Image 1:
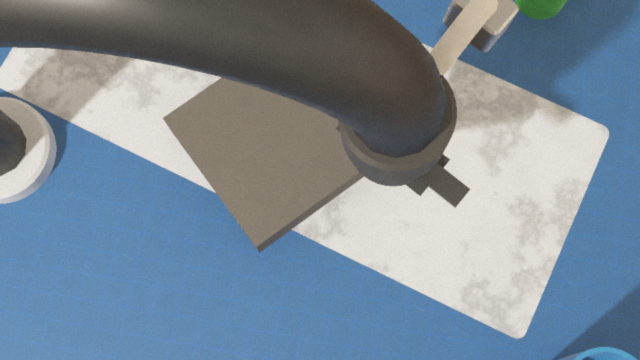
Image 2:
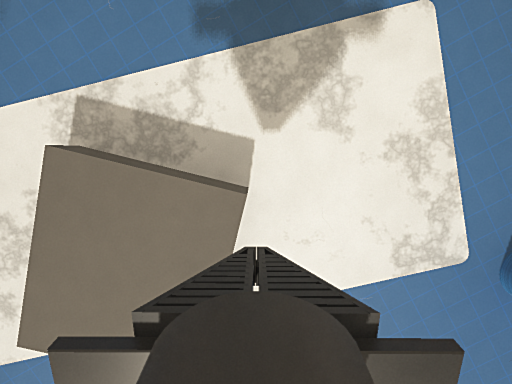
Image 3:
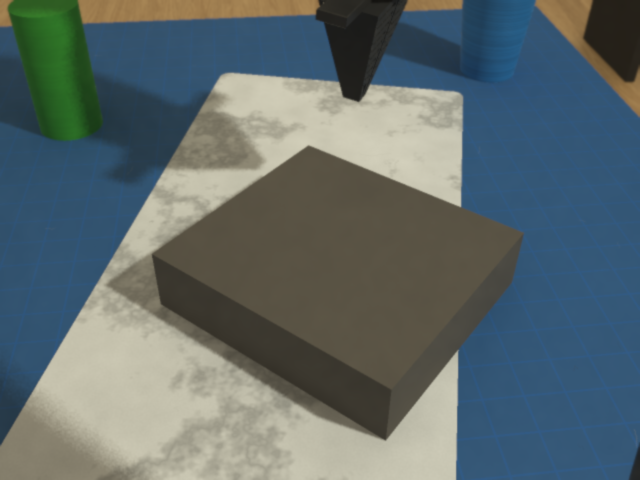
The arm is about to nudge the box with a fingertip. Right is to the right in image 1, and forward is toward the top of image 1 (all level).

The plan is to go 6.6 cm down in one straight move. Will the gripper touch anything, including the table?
Yes
